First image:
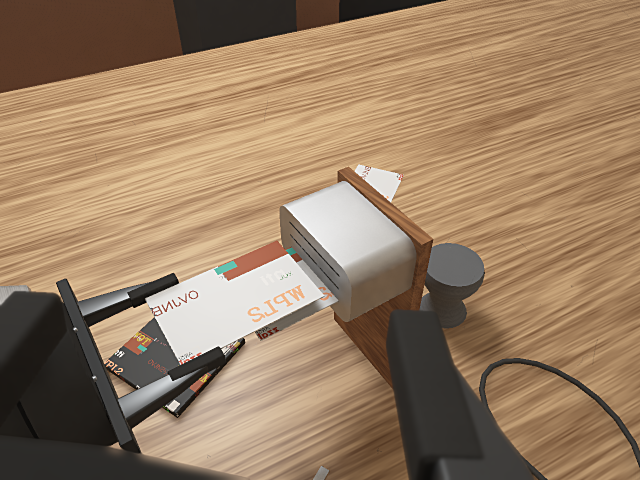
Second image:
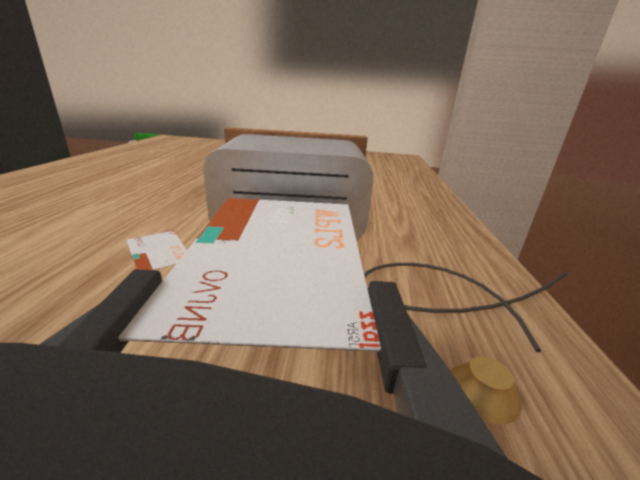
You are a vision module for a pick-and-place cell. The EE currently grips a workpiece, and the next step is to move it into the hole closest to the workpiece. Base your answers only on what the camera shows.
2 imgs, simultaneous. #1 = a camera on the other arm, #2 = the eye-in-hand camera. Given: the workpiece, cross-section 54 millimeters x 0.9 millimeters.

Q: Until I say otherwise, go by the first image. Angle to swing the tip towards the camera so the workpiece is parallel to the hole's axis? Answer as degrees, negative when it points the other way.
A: 0

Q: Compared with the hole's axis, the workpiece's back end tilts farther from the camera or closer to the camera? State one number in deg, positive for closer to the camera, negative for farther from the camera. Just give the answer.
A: 0

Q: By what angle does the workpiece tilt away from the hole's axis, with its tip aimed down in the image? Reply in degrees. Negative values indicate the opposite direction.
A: 0

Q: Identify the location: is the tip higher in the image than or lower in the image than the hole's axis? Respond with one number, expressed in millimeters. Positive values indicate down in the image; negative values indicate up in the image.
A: 0.0
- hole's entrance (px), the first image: (313, 260)
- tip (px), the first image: (299, 267)
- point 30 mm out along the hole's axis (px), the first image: (269, 280)
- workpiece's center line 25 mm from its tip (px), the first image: (262, 284)
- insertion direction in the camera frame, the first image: [0.84, -0.38, 0.39]
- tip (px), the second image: (288, 202)
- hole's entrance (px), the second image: (290, 195)
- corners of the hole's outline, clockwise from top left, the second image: (234, 190), (345, 196), (344, 199), (234, 193)
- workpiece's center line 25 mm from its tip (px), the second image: (282, 224)
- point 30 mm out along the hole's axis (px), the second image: (283, 219)
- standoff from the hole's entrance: 9.7 mm
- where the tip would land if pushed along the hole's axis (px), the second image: (290, 195)
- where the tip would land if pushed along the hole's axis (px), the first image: (313, 260)
